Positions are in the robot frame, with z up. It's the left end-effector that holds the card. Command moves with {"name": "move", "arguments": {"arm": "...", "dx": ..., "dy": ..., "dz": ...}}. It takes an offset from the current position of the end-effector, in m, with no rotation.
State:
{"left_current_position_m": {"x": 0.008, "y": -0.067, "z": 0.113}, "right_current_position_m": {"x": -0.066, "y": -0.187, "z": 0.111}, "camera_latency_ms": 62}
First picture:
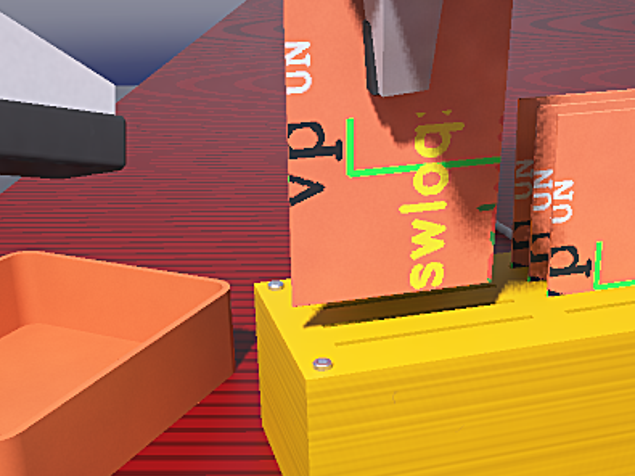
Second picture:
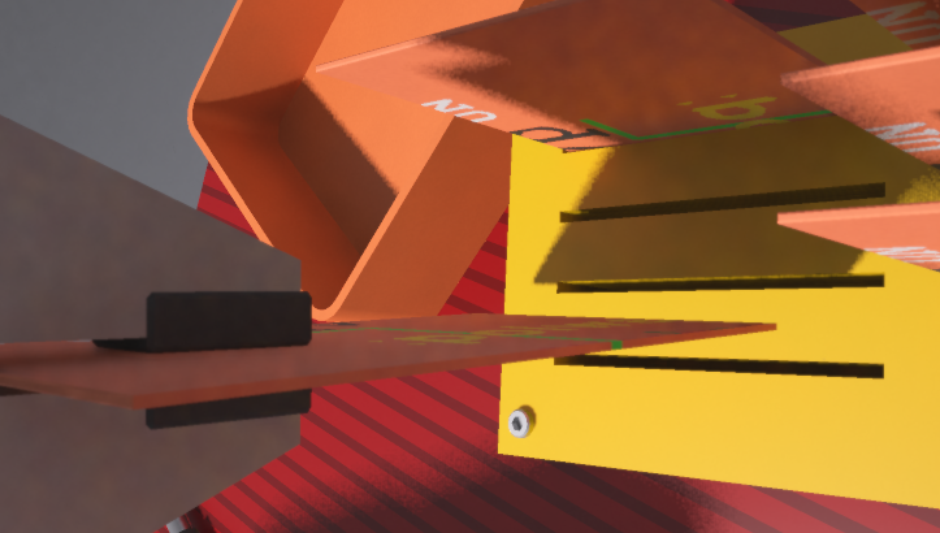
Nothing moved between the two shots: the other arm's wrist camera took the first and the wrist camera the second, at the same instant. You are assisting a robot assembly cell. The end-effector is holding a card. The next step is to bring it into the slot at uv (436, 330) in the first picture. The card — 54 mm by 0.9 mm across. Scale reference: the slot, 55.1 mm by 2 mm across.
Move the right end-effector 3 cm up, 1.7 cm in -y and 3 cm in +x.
{"name": "move", "arguments": {"arm": "right", "dx": 0.030, "dy": -0.017, "dz": 0.030}}
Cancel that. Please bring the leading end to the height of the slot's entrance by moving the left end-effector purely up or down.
{"name": "move", "arguments": {"arm": "left", "dx": 0.000, "dy": 0.000, "dz": -0.009}}
